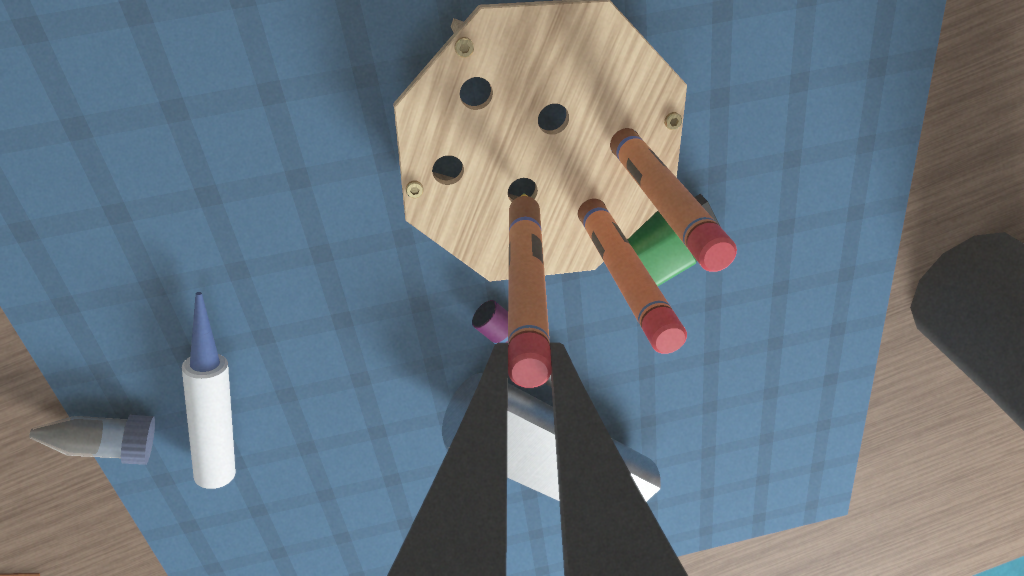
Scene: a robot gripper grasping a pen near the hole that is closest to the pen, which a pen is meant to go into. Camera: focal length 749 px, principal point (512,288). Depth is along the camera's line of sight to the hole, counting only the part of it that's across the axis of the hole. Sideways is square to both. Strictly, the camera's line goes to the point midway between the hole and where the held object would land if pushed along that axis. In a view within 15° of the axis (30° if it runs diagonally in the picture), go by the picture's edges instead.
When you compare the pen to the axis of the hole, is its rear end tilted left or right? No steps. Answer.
Left
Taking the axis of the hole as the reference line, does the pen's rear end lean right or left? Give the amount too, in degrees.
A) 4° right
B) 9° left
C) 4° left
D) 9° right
B
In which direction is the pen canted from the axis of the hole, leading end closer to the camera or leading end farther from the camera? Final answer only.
Farther
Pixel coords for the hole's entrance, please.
(522,191)
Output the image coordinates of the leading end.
(523,194)
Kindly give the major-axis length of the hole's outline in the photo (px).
31 px
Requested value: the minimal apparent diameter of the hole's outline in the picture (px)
27 px
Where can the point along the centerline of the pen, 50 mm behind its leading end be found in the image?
(526,262)
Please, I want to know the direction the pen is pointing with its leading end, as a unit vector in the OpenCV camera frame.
[0.00, -0.52, 0.85]
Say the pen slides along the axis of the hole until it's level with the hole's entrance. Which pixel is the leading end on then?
(522,192)
